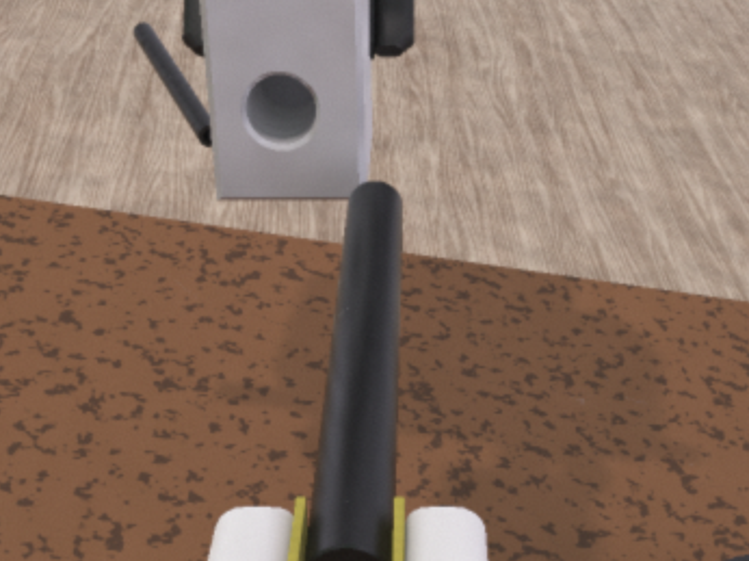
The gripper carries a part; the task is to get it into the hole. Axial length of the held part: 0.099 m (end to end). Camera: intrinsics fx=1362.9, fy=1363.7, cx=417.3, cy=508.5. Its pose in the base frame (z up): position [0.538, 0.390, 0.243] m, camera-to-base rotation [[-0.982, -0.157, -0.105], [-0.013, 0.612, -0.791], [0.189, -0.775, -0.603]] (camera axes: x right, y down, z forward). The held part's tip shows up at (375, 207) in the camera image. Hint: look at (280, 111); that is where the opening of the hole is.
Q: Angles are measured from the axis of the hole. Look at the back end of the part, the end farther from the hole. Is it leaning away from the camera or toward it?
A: Toward it
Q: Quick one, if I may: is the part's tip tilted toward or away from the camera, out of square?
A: Away
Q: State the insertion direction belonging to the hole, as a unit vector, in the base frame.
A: [0.00, -1.00, -0.06]
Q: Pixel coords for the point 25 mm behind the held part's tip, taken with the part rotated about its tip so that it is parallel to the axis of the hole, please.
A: (370, 276)
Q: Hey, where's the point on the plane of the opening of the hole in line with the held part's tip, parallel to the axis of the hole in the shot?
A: (376, 196)
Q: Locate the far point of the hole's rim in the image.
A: (276, 145)
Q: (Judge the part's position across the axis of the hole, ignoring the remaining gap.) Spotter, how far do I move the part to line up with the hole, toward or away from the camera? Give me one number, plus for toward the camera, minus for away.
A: +10.6 mm
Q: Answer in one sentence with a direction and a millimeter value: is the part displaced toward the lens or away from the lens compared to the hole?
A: It is displaced 10.6 mm away from the lens.
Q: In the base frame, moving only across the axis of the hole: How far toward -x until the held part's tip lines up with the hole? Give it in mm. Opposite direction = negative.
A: -16.5
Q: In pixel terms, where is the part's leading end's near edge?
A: (380, 180)
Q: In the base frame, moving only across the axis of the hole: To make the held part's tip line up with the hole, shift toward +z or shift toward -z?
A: +z
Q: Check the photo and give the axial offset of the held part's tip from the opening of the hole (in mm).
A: 4.4
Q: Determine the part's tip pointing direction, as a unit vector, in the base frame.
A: [0.00, -1.00, -0.09]
